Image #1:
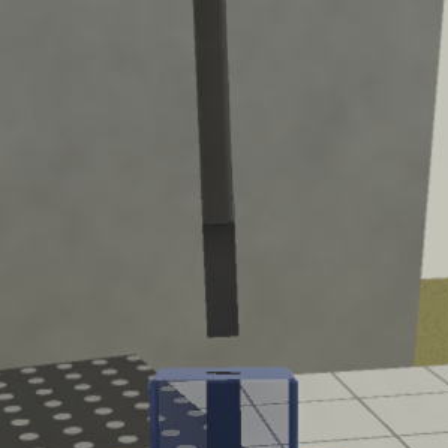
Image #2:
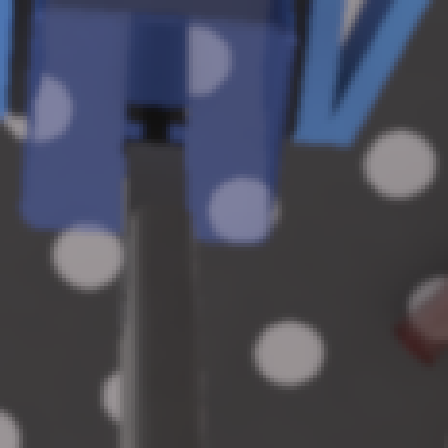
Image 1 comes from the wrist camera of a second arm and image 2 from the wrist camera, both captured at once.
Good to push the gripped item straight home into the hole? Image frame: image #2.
Yes. It's lined up and straight, so guide it straight in.
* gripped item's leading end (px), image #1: (223, 336)
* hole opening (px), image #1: (223, 373)
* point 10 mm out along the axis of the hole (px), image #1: (222, 285)
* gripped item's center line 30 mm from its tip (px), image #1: (212, 59)
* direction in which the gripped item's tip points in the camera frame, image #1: [0.05, 0.98, 0.18]
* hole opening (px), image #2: (155, 132)
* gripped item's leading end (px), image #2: (153, 168)
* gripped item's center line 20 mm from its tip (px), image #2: (157, 363)
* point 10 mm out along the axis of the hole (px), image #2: (151, 217)
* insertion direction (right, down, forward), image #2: [0.01, -0.50, 0.87]
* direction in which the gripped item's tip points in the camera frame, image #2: [-0.02, -0.50, 0.87]
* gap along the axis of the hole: 4.2 mm
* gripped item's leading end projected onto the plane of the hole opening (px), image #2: (154, 133)
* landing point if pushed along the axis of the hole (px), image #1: (223, 373)
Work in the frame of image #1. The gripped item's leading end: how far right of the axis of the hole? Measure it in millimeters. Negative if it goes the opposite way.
0.0
